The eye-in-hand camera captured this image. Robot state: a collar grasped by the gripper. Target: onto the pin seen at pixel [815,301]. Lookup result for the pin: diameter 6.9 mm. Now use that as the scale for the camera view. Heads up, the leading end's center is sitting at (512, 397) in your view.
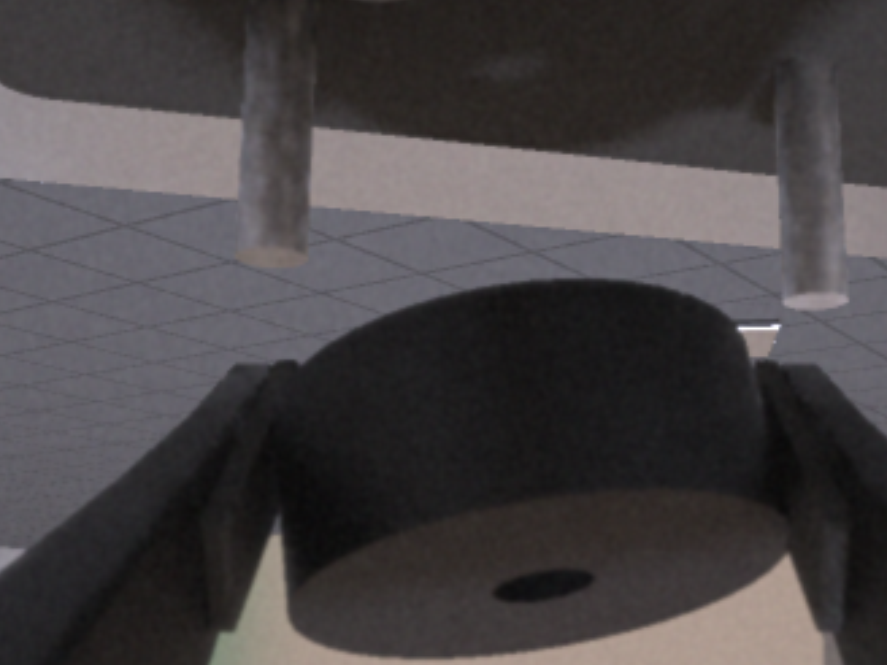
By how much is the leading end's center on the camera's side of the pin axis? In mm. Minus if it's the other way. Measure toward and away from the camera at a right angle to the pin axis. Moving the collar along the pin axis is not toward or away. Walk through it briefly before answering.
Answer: Leading end at (512, 397), pin at (815, 301)
Gap along the axis ≈ 14.8 mm
Pushed straight on, it lands at (512, 239)
Its miss has a component of 71.3 px nearer to the camera
Scale that way ≈ 2.86 px/mm
Offset = 71.3 / 2.86 = 24.9 mm
Answer: 24.9

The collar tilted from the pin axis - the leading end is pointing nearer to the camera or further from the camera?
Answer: Further

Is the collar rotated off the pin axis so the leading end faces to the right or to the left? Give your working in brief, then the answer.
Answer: Leading end at (512, 397)
10 mm back along its center line: (529, 501)
If it were straight, that would be at (511, 508)
The difference has a component of 20.1 px to the right
At about 11.4 px/mm, that's 20.1 / 11.4 = 1.8 mm
Its back end leans asin(1.8 / 10) = 10° that way, so its leading end points to the left
Answer: Left
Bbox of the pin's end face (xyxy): [783, 292, 848, 309]
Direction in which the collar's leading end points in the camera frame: [-0.15, -0.89, 0.44]
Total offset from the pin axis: 38.8 mm
